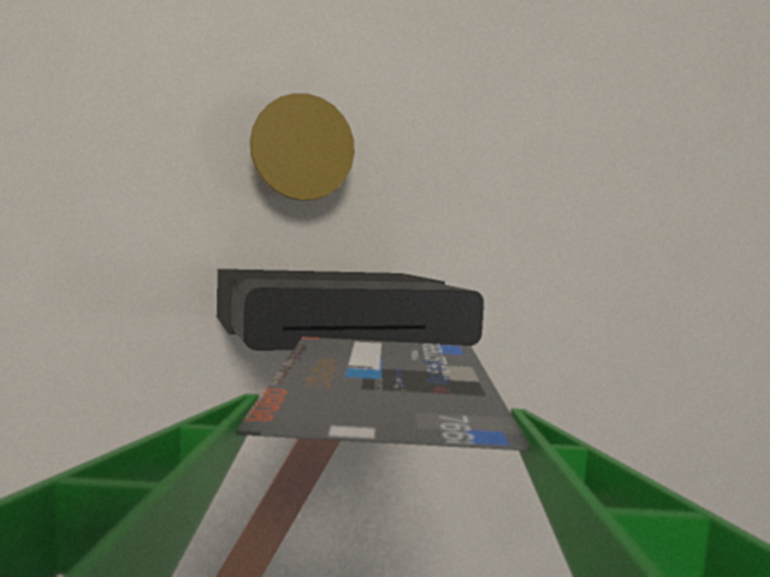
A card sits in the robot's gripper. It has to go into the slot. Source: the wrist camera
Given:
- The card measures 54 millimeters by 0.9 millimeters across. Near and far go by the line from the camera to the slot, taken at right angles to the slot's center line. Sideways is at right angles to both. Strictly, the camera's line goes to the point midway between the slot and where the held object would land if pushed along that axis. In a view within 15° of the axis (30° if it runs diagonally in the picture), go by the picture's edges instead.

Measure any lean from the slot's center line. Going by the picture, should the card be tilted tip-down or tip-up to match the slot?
tip-down
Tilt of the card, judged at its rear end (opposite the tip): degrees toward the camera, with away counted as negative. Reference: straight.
18°
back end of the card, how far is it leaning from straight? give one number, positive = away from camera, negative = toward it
-18°
